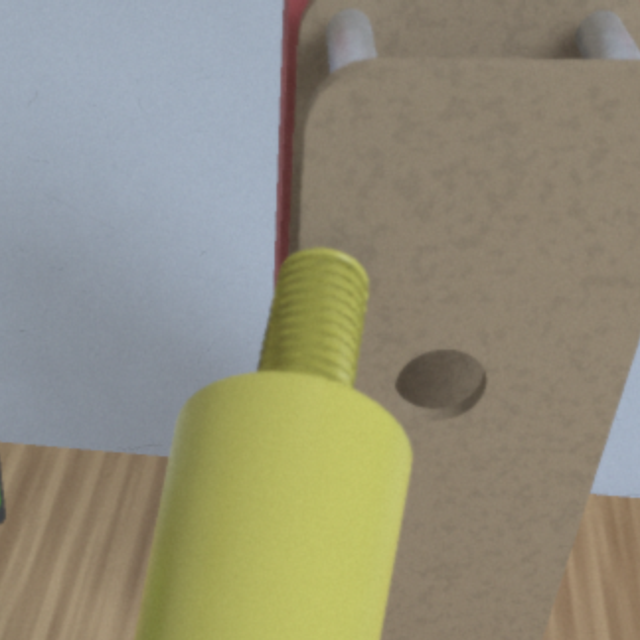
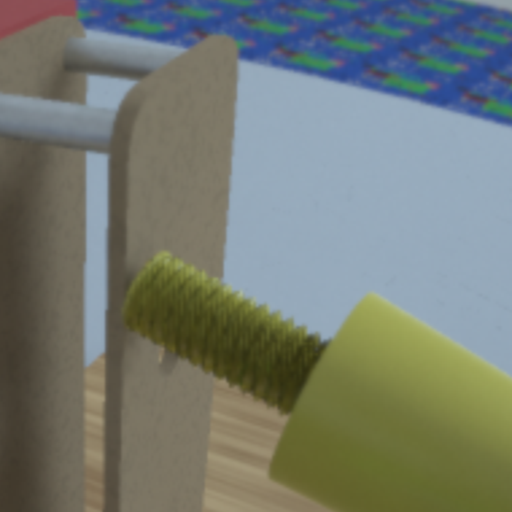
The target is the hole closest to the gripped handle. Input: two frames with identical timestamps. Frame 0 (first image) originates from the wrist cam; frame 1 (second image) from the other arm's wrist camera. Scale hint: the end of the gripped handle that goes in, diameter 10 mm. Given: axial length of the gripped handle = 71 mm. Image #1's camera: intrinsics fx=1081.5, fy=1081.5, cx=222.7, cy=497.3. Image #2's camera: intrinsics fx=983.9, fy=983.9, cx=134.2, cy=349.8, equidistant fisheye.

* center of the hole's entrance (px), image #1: (440, 386)
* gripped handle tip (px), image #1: (323, 280)
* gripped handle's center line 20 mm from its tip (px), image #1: (295, 427)
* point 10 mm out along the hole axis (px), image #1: (451, 442)
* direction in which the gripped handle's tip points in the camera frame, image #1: [0.18, -0.82, 0.54]
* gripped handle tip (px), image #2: (145, 289)
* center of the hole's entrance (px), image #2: (173, 339)
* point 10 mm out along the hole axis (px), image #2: (245, 357)
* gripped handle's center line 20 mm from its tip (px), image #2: (301, 374)
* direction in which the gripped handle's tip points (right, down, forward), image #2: [-0.82, -0.47, 0.32]
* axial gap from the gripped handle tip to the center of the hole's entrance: 1 mm
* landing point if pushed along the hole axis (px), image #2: (134, 286)
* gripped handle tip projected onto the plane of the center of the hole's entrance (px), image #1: (323, 273)
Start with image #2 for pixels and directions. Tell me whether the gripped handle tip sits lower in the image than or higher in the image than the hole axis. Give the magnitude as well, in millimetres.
5 mm higher
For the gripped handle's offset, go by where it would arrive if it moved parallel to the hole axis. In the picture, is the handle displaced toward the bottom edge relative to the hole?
No
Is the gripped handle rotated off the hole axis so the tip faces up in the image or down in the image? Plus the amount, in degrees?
15.1° up
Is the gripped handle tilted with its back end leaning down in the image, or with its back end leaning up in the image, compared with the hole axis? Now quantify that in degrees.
15.1° down
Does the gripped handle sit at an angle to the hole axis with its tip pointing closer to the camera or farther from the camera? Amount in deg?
1.7° farther
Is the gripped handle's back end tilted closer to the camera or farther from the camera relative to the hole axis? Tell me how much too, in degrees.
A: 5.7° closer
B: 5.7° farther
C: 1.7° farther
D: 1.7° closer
D
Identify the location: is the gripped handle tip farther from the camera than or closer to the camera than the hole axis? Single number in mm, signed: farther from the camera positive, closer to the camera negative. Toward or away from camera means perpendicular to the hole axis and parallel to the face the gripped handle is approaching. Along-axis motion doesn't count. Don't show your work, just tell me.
-20
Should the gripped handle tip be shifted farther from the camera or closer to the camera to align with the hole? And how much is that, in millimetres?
20 mm farther
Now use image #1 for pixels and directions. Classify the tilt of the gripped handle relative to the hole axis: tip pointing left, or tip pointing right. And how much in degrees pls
11.6° right
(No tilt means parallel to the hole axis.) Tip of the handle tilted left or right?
Right
